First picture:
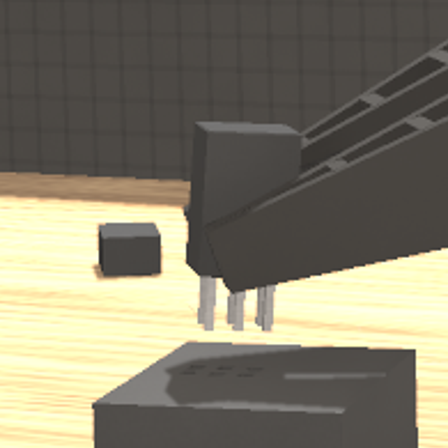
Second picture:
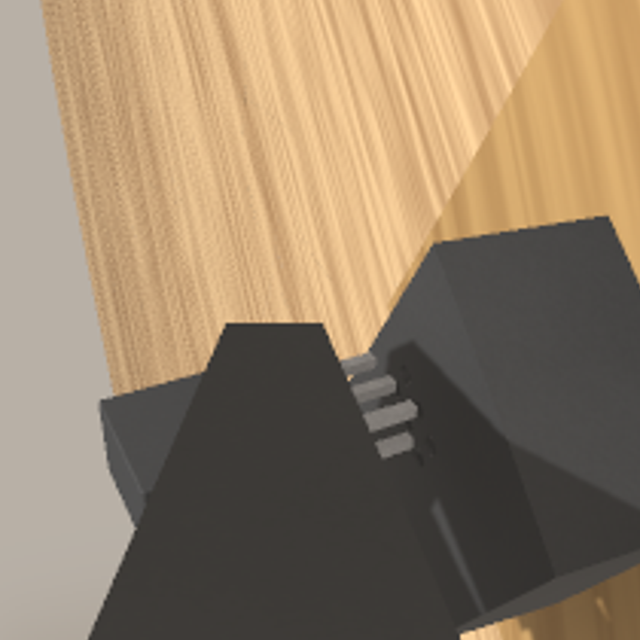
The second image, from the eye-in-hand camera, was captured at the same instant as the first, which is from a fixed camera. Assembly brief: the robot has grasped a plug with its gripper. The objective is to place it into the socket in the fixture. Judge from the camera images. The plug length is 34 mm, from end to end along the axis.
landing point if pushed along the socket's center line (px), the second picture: (432, 390)
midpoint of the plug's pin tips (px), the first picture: (234, 327)

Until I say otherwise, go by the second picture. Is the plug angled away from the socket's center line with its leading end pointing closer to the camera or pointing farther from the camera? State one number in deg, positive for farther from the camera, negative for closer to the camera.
3

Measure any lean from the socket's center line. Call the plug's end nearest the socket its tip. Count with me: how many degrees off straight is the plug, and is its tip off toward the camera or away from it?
3 degrees, away from the camera.

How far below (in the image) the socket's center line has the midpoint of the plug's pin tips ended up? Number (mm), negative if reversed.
-3

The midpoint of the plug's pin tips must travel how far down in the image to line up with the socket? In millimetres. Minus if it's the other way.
3
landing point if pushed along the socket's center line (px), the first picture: (235, 360)
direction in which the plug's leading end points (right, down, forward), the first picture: [-0.06, 0.99, 0.11]
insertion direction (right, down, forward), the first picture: [0.03, 0.99, 0.10]
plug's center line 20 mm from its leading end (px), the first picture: (242, 211)

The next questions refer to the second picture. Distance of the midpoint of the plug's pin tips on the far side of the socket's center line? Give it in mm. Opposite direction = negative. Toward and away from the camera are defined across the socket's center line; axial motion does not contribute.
-8

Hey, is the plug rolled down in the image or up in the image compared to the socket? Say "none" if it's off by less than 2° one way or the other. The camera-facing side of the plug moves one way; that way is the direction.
up

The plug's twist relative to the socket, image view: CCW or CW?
CCW
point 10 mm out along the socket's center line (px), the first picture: (219, 312)
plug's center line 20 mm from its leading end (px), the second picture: (240, 446)
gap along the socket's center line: 6 mm
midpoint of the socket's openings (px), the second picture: (412, 416)
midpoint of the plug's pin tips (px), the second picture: (391, 399)
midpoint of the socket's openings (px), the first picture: (221, 371)
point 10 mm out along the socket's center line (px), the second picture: (342, 432)
